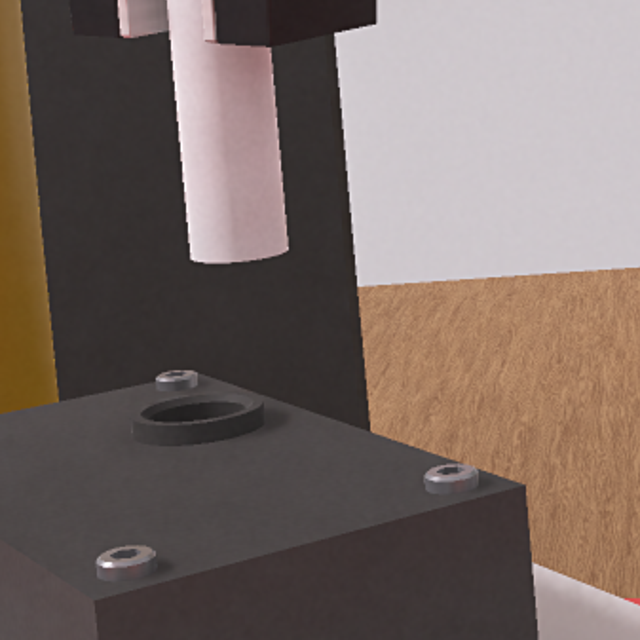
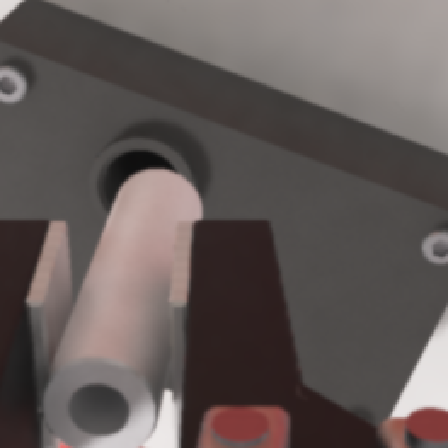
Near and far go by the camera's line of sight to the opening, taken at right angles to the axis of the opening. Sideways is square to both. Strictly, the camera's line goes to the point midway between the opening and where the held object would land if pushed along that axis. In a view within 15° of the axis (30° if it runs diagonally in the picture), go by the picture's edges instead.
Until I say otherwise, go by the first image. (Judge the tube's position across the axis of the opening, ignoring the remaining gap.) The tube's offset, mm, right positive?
6.9 mm
